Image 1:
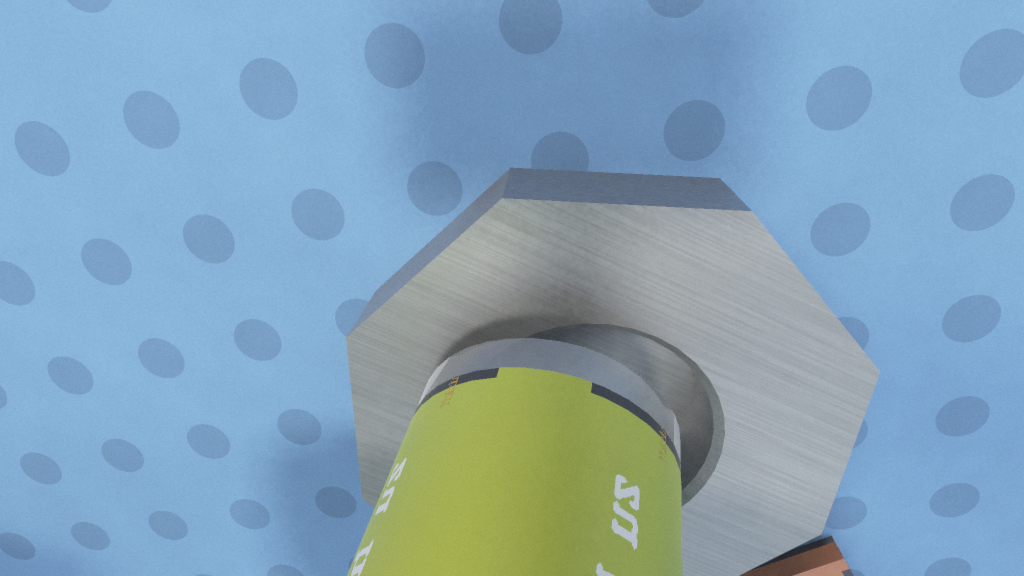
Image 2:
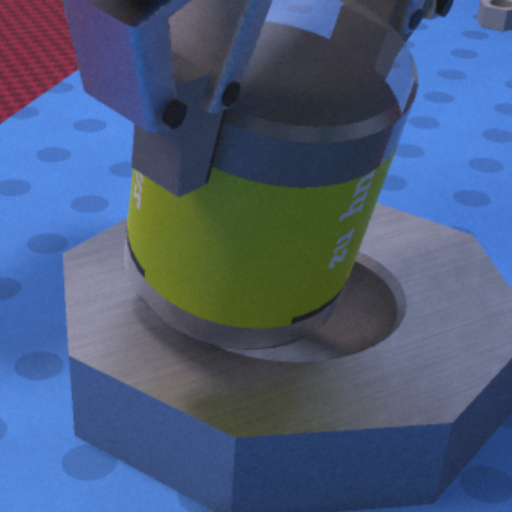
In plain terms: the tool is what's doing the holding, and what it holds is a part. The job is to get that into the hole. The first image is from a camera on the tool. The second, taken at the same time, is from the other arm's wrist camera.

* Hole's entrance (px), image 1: (588, 439)
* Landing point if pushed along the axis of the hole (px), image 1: (548, 403)
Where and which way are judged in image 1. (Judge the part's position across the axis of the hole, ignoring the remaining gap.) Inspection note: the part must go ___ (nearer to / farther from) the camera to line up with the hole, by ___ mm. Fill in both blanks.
Farther from, 10.5 mm
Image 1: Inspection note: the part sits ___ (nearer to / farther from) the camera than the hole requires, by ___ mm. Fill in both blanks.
Nearer to, 10.5 mm
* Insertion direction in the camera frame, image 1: [0.07, -0.43, 0.90]
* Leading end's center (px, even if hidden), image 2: (233, 269)
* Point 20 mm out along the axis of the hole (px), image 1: (593, 504)
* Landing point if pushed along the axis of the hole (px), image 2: (232, 295)
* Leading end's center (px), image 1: (548, 423)
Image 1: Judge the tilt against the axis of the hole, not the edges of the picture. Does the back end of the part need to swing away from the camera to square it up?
No
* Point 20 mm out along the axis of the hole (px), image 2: (291, 221)
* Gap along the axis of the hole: 0.0074 m
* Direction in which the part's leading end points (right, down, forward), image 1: [0.20, -0.63, 0.75]
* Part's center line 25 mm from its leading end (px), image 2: (251, 192)
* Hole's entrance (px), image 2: (285, 291)
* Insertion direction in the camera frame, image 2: [-0.03, 0.77, 0.64]
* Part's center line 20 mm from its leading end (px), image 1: (531, 507)
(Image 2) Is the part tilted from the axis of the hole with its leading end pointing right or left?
Left
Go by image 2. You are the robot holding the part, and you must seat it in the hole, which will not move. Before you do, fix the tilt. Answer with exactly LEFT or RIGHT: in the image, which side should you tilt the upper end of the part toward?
LEFT
